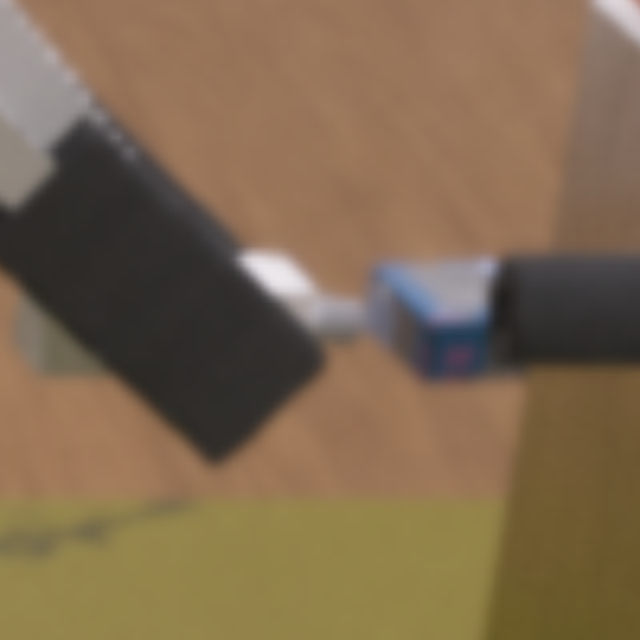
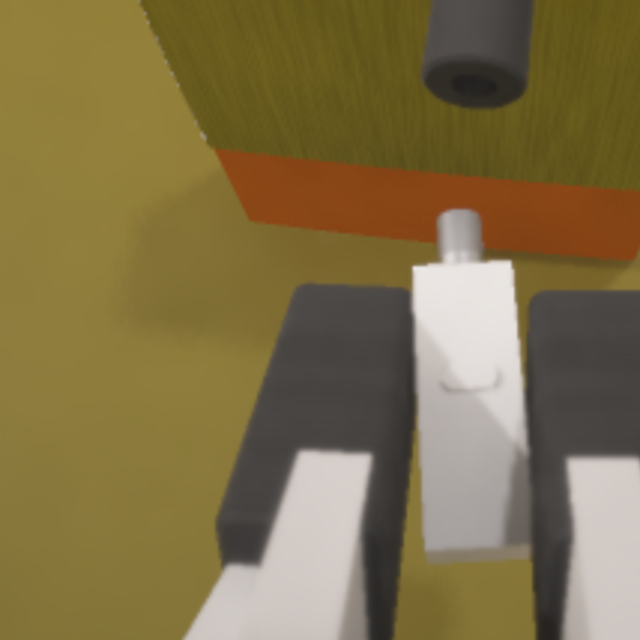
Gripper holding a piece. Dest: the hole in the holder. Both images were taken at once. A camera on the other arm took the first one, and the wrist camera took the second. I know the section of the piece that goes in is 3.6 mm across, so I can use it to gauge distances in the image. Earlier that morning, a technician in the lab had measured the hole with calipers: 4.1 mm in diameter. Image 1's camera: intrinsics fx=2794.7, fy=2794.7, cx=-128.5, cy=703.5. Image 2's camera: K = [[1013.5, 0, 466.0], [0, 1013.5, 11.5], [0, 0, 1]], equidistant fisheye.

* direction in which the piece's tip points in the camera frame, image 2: [-0.06, -0.78, 0.62]
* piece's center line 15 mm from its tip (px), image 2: (468, 390)
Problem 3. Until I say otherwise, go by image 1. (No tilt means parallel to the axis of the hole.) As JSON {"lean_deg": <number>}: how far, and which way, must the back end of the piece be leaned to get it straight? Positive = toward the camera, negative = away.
{"lean_deg": -10}
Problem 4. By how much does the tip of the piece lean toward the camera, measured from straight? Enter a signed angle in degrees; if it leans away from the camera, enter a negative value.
-10°
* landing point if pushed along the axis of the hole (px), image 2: (473, 92)
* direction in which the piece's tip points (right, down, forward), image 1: [0.96, -0.01, 0.27]
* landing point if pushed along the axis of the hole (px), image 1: (499, 323)
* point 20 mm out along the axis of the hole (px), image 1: (262, 307)
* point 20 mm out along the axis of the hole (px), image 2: (447, 304)
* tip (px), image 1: (355, 322)
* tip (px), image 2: (458, 218)
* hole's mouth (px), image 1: (501, 310)
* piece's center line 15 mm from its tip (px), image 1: (184, 317)
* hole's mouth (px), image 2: (473, 86)
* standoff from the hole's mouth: 12 mm
